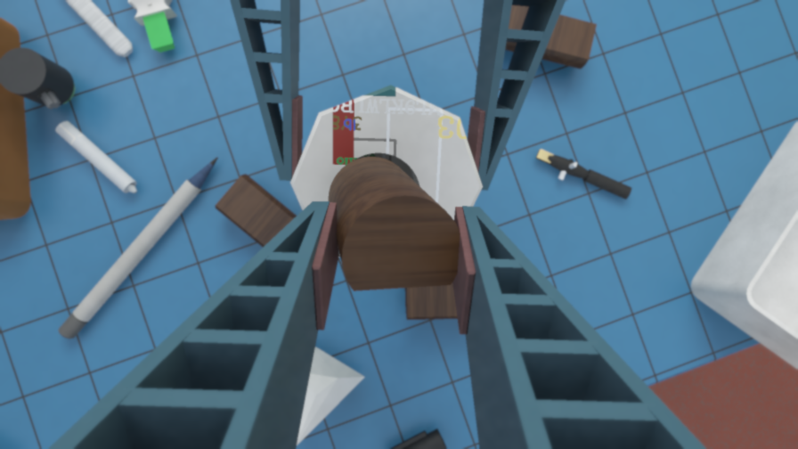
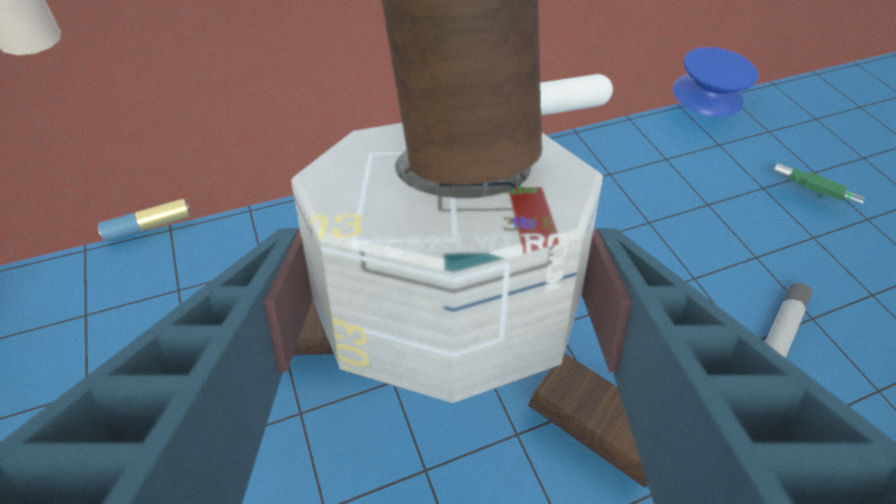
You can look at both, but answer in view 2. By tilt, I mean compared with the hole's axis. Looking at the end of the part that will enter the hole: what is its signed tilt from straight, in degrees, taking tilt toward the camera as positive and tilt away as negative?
2°

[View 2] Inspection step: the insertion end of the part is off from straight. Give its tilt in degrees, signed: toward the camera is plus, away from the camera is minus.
2°

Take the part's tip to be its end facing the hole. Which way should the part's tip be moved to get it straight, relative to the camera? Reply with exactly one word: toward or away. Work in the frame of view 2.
away

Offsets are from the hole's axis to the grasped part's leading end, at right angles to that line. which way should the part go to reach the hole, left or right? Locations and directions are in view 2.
left

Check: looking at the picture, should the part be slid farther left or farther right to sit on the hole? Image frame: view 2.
Farther left

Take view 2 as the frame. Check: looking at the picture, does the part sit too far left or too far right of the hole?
Too far right

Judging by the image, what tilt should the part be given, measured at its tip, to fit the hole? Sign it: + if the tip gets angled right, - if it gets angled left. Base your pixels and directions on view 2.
-7°

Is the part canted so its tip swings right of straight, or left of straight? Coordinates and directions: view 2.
Right

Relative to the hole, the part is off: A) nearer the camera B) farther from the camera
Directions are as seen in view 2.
B
